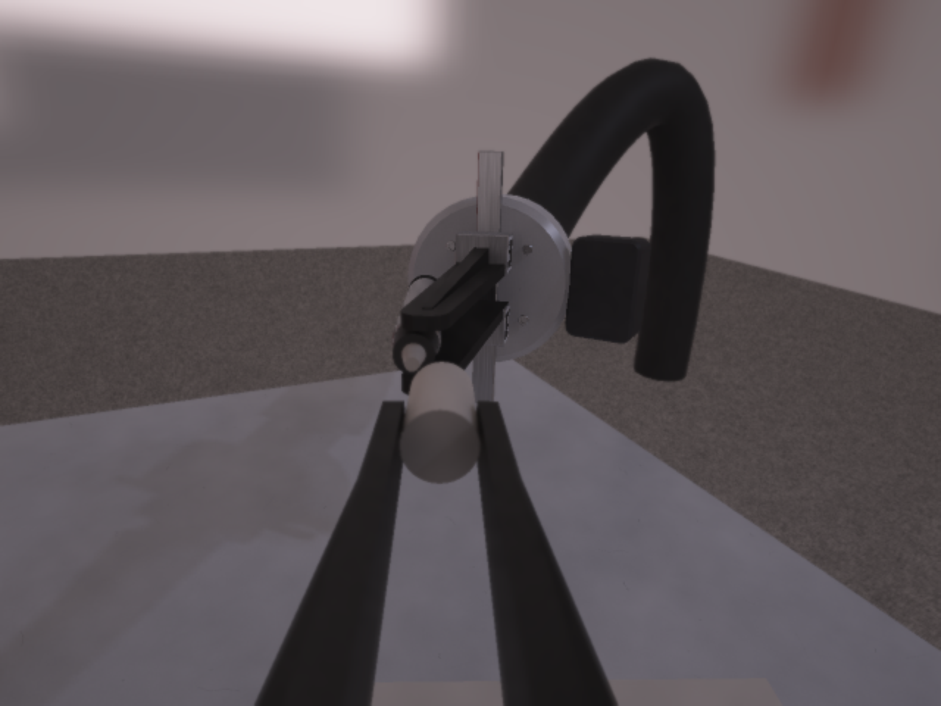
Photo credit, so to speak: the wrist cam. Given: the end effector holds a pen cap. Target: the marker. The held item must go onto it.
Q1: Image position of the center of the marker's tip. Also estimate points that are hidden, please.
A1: (411, 364)

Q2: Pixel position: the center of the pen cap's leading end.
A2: (442, 391)

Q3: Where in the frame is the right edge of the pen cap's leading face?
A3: (473, 394)

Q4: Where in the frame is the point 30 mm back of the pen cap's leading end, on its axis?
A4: (440, 440)

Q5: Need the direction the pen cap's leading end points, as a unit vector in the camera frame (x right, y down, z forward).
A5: [-0.03, -0.27, 0.96]

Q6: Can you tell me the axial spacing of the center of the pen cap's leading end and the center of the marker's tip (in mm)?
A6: 4.9 mm

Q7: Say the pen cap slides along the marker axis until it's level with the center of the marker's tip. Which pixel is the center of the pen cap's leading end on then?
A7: (442, 385)

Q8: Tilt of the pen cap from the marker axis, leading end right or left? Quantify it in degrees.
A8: 0°

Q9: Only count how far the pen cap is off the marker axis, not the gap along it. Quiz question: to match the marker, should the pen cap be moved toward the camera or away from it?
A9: Toward it
